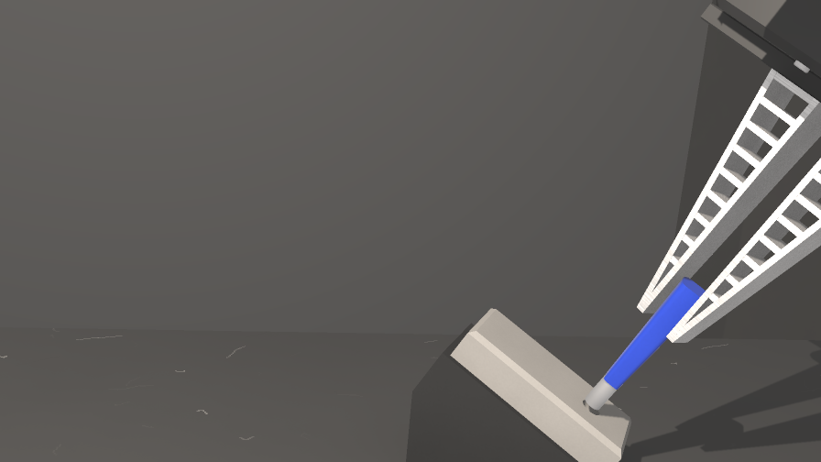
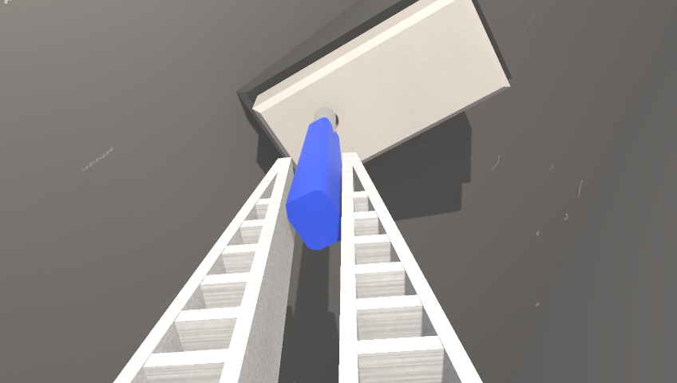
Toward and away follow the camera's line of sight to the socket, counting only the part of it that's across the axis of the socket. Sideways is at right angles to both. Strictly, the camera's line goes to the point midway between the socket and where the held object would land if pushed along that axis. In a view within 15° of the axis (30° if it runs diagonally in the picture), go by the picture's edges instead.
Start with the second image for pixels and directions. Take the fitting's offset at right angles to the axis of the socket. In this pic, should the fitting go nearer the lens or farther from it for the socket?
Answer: Farther
